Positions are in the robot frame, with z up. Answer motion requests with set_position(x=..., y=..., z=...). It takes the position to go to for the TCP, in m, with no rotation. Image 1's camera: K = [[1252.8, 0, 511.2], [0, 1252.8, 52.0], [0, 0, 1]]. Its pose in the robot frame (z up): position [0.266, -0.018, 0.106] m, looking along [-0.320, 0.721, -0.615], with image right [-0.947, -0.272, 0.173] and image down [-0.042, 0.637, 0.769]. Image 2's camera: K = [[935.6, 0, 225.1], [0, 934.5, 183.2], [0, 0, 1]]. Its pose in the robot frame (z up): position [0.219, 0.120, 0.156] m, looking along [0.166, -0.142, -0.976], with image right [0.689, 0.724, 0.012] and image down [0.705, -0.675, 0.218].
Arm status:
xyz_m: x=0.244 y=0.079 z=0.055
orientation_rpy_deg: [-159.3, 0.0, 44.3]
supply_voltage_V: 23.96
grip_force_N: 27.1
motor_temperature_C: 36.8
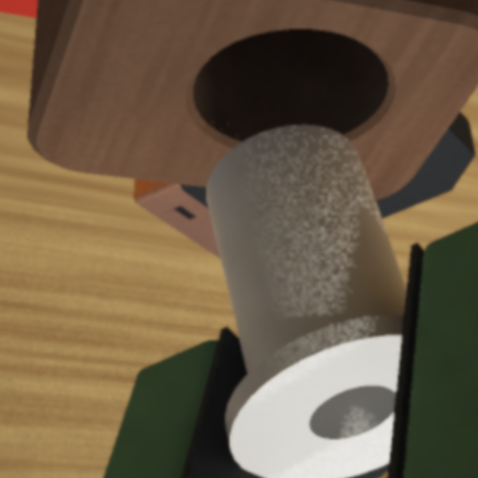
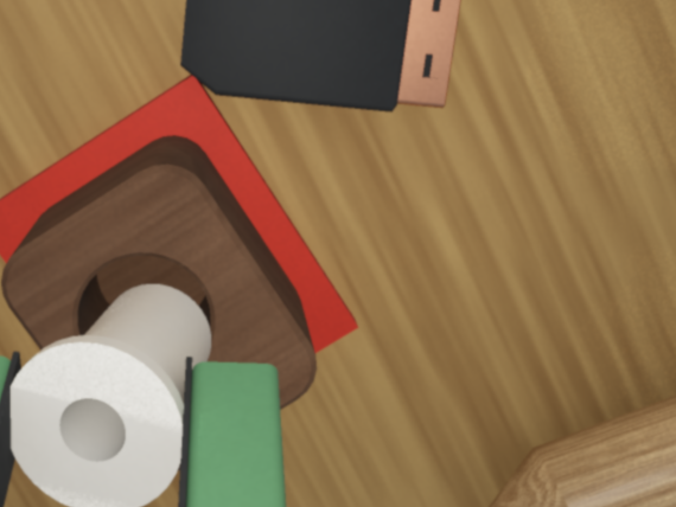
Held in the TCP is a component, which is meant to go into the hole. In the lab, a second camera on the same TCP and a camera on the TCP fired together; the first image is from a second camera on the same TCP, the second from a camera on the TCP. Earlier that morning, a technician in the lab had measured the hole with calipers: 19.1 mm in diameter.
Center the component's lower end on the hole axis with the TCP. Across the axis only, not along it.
set_position(x=0.243, y=0.077, z=0.055)
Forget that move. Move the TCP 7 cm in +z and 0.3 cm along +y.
set_position(x=0.244, y=0.082, z=0.125)
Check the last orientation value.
[-159.3, 0.0, 44.3]
